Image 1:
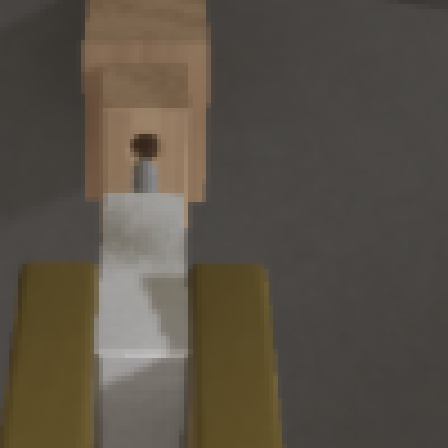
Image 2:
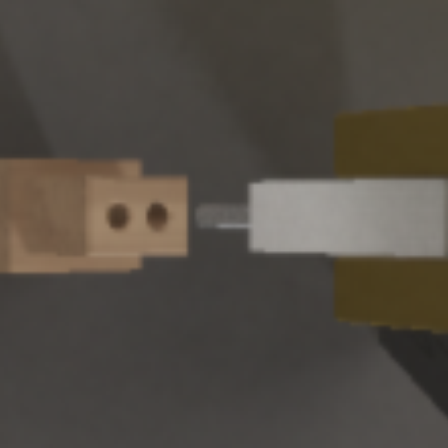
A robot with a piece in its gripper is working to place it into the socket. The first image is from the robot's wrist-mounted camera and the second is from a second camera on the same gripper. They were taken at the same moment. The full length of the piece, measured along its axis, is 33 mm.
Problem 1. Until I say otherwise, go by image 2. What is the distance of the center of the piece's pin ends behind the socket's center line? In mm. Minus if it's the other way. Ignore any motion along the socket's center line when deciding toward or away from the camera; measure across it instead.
2.7

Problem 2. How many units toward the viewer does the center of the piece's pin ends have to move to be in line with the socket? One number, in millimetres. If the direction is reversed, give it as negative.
2.7
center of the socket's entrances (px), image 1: (144, 173)
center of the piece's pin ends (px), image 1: (144, 195)
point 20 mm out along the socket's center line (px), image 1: (143, 287)
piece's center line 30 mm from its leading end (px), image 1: (141, 400)
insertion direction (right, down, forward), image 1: [0.00, -0.29, 0.96]
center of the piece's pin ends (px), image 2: (222, 216)
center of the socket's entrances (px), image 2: (139, 216)
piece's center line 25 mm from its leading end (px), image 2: (419, 216)
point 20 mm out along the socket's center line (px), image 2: (277, 216)
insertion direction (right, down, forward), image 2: [-0.57, 0.01, 0.82]
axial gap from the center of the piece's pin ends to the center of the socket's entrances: 9.5 mm
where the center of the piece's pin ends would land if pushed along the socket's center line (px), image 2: (161, 215)
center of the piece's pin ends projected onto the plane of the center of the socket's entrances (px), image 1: (144, 147)
